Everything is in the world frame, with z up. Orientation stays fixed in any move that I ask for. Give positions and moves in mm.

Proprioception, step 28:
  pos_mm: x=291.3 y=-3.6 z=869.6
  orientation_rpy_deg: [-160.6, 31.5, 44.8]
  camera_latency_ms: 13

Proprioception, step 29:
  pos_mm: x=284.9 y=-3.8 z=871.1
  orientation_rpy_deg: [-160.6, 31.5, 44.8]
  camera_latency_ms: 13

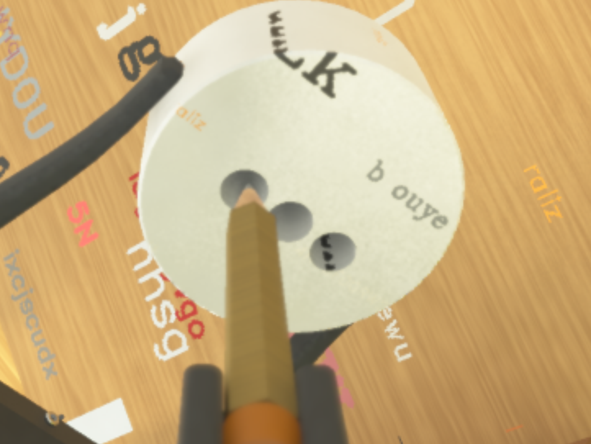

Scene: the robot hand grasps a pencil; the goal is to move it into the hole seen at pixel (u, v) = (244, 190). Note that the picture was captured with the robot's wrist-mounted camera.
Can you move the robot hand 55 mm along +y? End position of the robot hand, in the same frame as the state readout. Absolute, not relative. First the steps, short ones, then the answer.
Now at x=284.9 y=-3.8 z=871.1
Move by x=0.0 y=55.0 z=0.0
x: 284.9 + 0.0 = 284.9
y: -3.8 + 55.0 = 51.2
z: 871.1 + 0.0 = 871.1
Final answer: x=284.9 y=51.2 z=871.1
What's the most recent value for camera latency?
13 ms
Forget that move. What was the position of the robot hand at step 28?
x=291.3 y=-3.6 z=869.6
